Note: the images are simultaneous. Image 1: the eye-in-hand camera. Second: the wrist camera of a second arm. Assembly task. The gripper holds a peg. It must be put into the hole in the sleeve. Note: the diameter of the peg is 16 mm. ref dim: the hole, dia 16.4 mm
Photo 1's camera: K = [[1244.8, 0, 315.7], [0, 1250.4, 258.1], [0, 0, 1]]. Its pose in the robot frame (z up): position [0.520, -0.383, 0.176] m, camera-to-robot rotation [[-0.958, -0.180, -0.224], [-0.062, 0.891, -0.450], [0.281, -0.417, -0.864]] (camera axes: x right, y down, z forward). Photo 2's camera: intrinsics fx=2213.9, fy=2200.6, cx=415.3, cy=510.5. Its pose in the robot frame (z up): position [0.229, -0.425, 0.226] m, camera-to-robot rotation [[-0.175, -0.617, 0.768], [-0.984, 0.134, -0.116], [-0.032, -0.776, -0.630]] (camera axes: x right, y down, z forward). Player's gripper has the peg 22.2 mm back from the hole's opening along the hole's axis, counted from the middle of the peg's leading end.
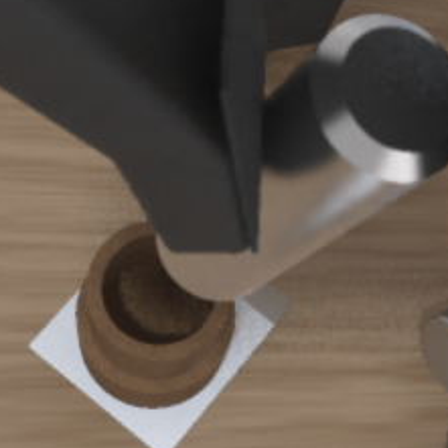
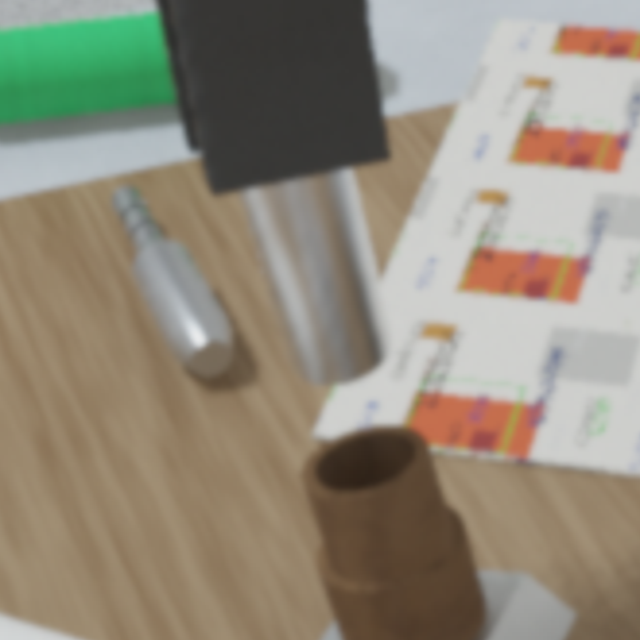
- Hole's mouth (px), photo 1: (159, 288)
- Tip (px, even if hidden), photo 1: (212, 242)
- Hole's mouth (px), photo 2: (364, 461)
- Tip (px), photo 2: (342, 357)
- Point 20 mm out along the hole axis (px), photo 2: (332, 353)
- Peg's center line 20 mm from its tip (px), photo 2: (315, 258)
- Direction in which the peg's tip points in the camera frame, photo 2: [0.17, 0.66, 0.73]
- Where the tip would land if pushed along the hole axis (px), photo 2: (378, 477)
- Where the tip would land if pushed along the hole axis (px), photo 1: (201, 285)
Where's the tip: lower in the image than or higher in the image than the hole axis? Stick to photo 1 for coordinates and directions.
Higher
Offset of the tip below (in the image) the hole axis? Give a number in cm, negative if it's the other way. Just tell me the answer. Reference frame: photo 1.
-0.08
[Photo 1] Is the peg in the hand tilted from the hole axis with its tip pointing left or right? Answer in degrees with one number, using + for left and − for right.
14.2
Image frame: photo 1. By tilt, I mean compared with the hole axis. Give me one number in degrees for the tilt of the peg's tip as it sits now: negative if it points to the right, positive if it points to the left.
+14.2°
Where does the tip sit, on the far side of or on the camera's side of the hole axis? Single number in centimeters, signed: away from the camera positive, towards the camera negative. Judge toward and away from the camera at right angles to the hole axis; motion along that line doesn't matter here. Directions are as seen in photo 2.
-0.60
